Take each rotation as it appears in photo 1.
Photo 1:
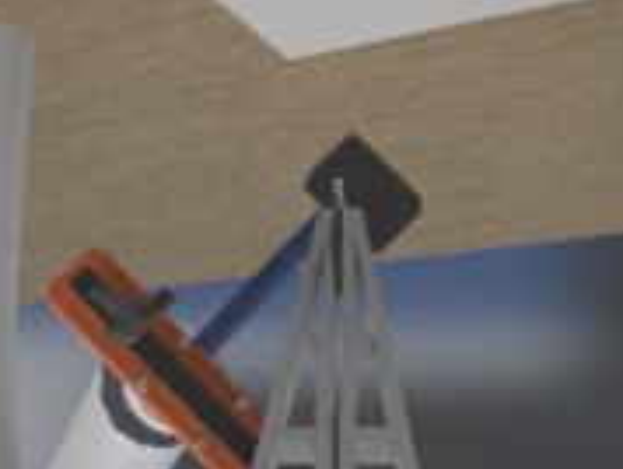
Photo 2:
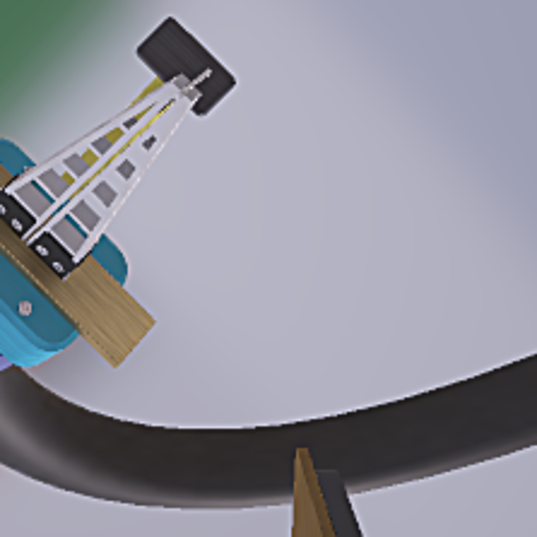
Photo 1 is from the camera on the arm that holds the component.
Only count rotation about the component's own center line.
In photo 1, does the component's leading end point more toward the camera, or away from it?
Away

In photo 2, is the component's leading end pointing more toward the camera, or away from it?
Toward

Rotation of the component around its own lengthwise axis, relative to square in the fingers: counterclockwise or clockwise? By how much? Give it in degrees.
Counterclockwise, 6.8°
